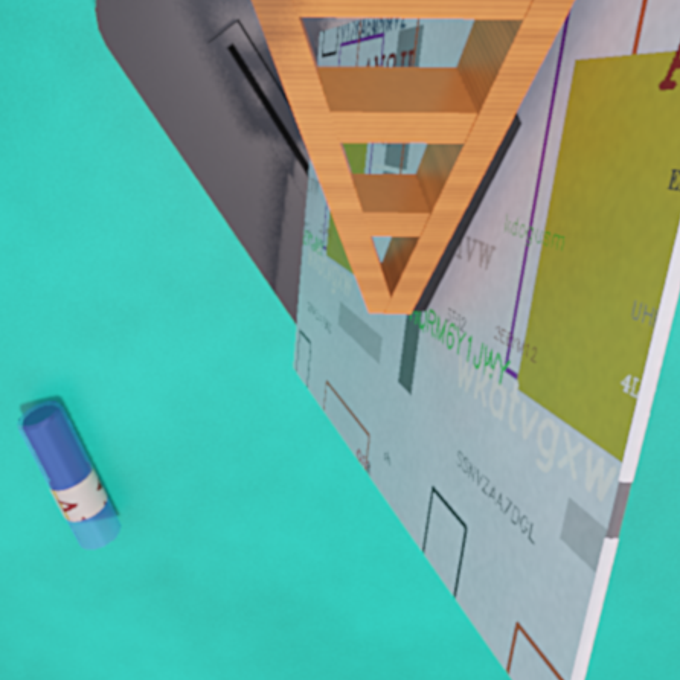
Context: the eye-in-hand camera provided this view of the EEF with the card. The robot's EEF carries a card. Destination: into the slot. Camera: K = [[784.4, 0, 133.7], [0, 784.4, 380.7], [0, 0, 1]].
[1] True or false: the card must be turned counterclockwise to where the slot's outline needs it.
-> True

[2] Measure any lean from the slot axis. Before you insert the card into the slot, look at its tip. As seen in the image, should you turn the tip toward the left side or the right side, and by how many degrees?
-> The right side, 13 degrees

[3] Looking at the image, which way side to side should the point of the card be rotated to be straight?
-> Right

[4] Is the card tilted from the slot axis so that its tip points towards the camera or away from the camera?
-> Away

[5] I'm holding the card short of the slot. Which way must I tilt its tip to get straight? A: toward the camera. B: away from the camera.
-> A

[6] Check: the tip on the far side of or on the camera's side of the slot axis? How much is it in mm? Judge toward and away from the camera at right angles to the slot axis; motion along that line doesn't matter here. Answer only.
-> Far side, 1.5 mm

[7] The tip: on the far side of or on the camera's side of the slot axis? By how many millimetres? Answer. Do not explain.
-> Far side, 1.5 mm
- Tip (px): [308, 211]
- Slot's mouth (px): [314, 179]
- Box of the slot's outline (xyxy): [229, 48, 389, 296]
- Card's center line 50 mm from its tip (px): [424, 274]
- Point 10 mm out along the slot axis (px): [315, 196]
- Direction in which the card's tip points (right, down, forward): [-0.03, -0.34, 0.94]
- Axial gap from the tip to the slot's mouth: 13.4 mm
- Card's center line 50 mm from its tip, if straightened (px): [313, 350]
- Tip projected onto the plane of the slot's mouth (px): [307, 188]
